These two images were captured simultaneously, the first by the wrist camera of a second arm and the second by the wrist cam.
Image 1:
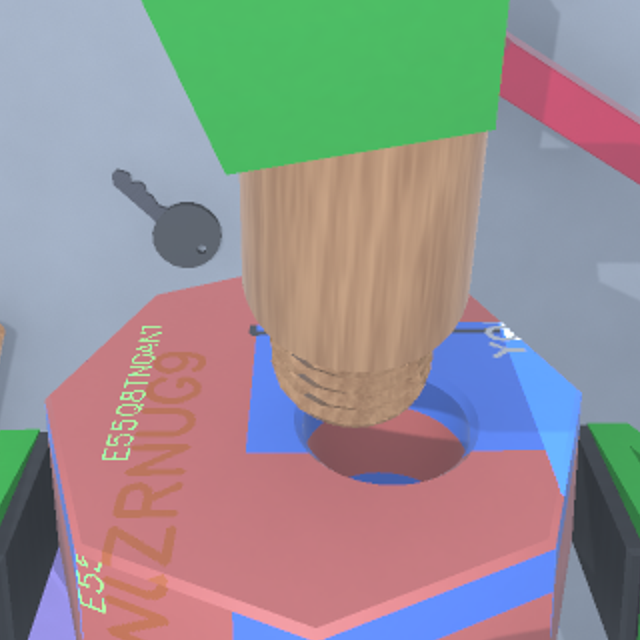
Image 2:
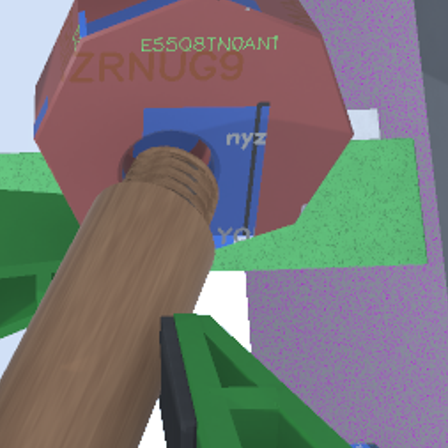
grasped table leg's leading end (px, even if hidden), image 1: (351, 354)
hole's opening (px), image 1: (385, 417)
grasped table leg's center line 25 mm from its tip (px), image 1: (359, 180)
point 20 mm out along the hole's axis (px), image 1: (386, 235)
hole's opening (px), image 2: (168, 172)
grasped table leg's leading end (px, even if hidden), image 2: (174, 183)
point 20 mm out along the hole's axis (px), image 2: (186, 252)
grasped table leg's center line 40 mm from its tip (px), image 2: (88, 369)
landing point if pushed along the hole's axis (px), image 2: (168, 156)
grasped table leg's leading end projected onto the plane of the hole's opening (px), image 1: (351, 418)
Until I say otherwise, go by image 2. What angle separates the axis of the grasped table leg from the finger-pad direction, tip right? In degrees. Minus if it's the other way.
24.1
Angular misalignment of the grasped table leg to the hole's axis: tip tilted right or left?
right
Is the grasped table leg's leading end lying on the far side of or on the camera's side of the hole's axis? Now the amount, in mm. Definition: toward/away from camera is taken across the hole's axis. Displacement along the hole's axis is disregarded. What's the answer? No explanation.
camera's side, 3.4 mm
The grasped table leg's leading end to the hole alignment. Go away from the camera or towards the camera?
away
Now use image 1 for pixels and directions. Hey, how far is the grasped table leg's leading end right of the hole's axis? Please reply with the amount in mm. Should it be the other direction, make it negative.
-3.4
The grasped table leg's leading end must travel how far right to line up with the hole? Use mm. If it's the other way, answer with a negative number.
3.4
